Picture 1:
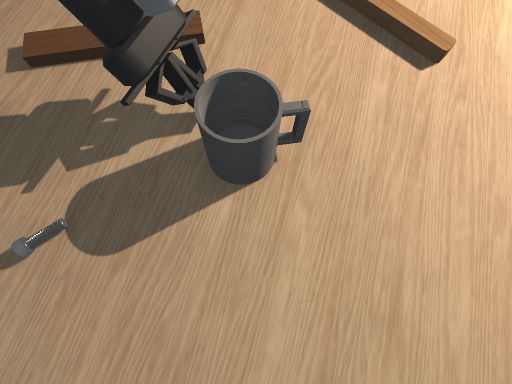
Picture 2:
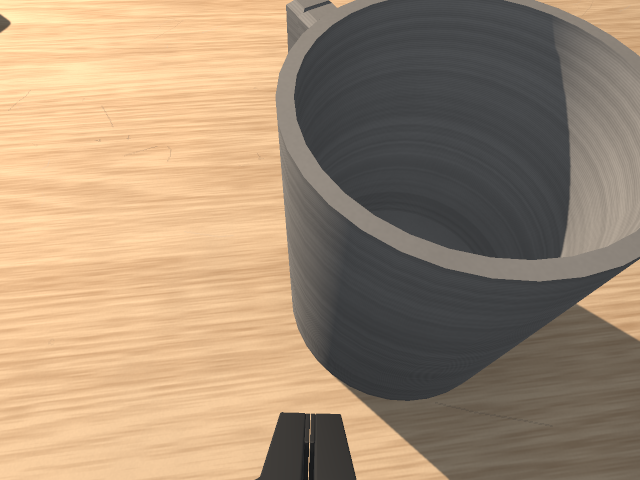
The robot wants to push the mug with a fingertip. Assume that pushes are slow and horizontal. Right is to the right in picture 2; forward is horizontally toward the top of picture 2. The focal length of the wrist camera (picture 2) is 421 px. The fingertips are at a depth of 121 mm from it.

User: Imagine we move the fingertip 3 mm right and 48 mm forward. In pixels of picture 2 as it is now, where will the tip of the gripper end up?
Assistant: (319, 292)

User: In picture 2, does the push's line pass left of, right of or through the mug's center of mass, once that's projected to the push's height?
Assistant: Left of it

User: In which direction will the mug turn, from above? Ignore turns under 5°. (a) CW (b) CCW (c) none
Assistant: a

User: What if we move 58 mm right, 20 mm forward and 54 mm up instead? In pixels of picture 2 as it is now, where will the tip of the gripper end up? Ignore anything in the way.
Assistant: (591, 314)

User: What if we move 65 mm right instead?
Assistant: (531, 447)
